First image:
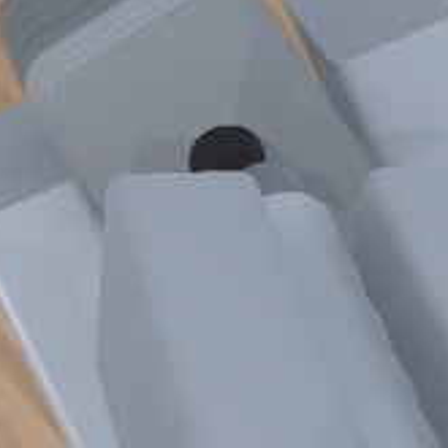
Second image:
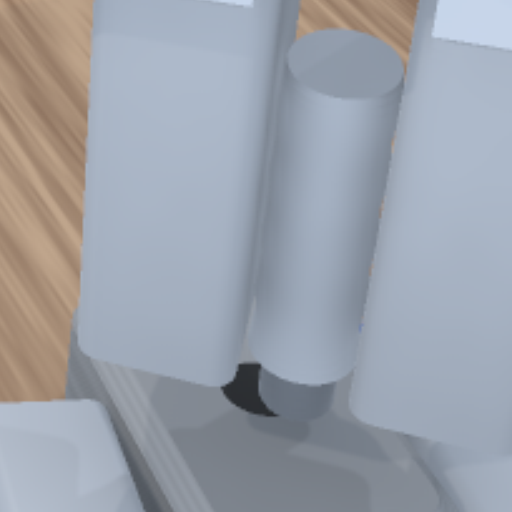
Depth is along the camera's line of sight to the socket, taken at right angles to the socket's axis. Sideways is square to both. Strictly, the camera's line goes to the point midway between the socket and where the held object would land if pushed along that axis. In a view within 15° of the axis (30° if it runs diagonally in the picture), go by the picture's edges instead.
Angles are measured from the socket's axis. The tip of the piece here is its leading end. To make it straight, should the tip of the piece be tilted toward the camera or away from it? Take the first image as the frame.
The tip should be tilted 8° away from the camera.

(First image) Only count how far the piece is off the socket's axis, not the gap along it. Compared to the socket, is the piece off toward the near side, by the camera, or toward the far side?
Toward the far side, 3 mm.

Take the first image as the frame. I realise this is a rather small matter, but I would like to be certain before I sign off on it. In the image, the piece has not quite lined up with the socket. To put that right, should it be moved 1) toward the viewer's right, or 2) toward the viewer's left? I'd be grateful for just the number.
2

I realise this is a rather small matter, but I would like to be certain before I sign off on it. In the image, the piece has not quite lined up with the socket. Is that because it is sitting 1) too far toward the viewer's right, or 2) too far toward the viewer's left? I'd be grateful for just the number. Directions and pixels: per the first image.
1

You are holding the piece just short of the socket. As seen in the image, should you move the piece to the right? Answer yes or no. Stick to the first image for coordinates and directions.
No

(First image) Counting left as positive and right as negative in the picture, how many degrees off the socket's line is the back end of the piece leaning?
4°

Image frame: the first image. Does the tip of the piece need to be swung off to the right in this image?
No.

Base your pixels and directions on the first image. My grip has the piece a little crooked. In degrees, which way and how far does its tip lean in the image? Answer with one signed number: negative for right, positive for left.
-4°
